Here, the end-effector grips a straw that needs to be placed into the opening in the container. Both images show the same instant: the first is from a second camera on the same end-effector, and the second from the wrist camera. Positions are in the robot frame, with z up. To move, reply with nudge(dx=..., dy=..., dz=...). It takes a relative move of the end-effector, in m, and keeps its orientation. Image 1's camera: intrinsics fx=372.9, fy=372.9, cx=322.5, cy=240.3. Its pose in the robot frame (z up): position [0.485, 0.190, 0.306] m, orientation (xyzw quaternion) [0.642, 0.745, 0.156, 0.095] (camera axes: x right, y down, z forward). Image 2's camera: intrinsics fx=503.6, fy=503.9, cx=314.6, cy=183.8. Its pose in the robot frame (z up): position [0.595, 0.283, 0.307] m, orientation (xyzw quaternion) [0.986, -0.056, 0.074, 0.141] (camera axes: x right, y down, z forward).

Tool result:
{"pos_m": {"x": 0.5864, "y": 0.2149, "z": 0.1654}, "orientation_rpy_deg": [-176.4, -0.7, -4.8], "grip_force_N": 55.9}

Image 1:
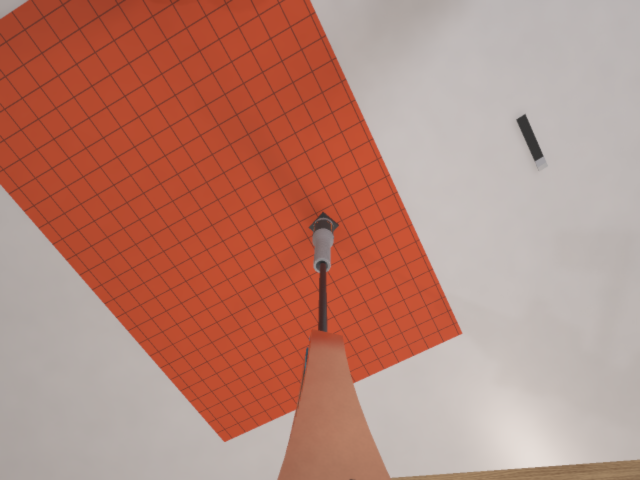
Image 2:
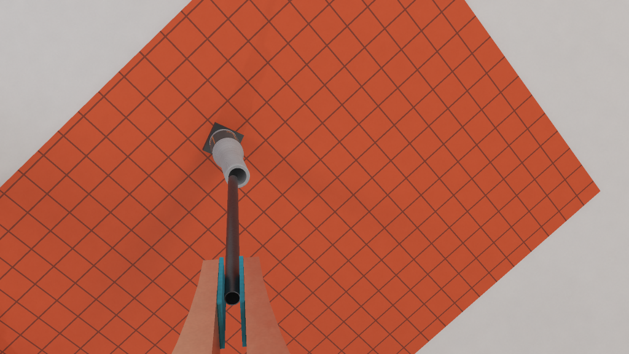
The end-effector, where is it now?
{"x": 0.5864, "y": 0.2149, "z": 0.1654}

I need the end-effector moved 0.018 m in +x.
nudge(dx=0.0180, dy=0.0000, dz=0.0000)

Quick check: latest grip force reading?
55.9 N
